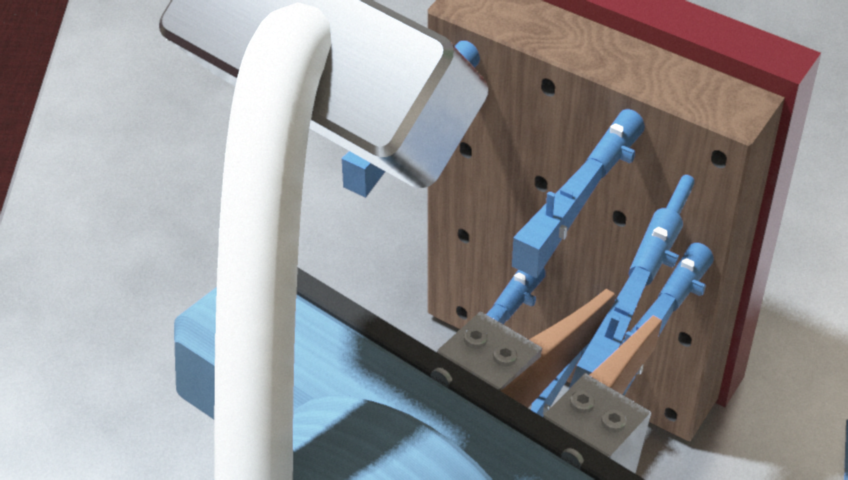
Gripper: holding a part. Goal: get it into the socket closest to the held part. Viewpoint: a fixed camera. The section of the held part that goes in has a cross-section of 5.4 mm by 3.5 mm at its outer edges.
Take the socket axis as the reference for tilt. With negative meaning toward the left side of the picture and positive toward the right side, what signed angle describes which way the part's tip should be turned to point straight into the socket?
+7°
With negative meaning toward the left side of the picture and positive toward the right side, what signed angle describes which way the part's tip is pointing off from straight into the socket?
-7°
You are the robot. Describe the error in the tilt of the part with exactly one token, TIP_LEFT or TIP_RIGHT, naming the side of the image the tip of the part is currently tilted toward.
TIP_LEFT
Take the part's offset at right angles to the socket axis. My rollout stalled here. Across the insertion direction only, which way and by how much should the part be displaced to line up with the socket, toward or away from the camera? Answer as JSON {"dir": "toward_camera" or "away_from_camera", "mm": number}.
{"dir": "toward_camera", "mm": 1.7}
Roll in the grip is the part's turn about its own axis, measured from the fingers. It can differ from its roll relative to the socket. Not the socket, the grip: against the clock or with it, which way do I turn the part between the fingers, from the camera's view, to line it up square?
against
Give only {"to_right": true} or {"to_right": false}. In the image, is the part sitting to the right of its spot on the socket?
{"to_right": false}
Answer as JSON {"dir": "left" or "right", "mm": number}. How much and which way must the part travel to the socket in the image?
{"dir": "right", "mm": 3.0}
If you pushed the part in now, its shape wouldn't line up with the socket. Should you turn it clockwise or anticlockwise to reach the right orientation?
Turn it anticlockwise.
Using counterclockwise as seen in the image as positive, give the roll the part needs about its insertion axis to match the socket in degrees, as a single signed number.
8
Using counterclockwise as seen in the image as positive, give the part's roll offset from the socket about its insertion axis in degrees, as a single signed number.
-8
